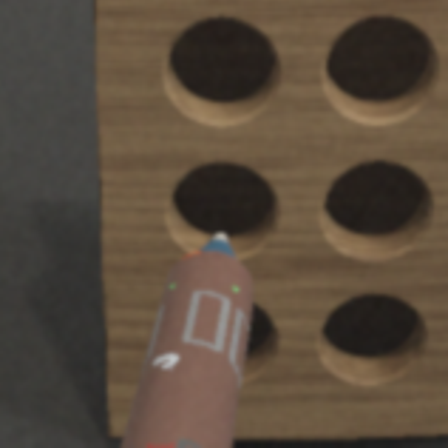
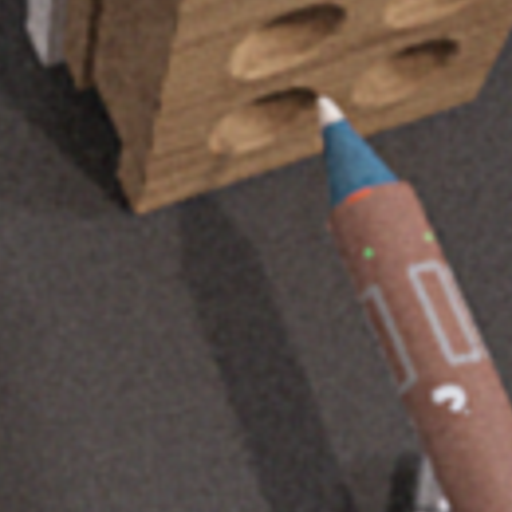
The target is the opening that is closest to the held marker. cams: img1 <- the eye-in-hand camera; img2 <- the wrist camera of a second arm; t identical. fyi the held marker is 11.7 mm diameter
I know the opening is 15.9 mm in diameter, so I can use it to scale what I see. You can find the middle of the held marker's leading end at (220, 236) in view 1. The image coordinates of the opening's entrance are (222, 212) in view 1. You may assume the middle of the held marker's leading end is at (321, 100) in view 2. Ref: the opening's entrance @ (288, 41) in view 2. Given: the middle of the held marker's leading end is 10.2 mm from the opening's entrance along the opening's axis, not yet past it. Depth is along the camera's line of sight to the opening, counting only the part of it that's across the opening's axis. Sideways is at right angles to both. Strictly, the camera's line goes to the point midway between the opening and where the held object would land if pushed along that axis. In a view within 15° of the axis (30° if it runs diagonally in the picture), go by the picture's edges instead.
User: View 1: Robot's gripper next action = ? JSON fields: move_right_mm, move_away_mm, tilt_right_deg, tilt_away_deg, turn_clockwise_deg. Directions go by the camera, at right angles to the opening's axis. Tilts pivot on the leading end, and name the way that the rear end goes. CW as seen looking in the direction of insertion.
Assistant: {"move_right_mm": 0.1, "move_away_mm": 1.3, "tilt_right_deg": 4, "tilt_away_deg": 2, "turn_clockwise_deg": 0}
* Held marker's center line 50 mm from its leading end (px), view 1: (182, 421)
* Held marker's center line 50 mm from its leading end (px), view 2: (473, 442)
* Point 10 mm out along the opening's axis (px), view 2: (319, 103)
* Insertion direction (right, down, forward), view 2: [-0.36, -0.86, 0.37]
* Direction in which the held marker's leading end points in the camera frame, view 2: [-0.29, -0.86, 0.42]
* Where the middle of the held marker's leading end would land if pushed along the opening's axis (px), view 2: (289, 36)
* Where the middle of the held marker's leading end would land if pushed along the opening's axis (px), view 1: (222, 205)
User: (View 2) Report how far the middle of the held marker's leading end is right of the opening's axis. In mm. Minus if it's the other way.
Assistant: 0.4
